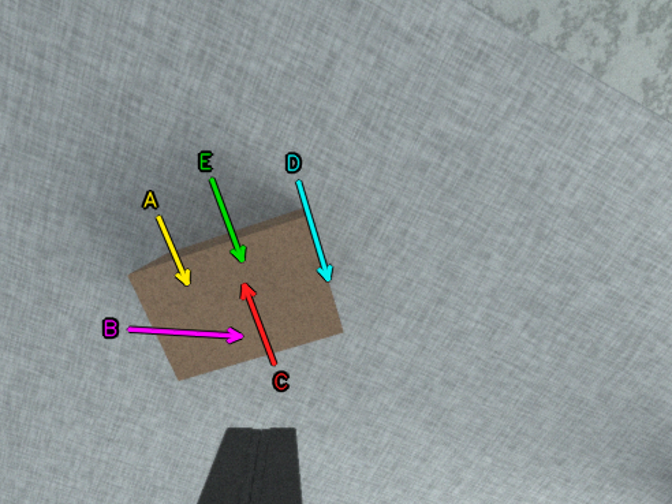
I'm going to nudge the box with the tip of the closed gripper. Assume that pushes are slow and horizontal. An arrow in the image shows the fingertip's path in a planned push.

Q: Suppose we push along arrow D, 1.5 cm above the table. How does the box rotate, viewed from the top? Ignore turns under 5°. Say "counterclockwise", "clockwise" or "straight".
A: clockwise
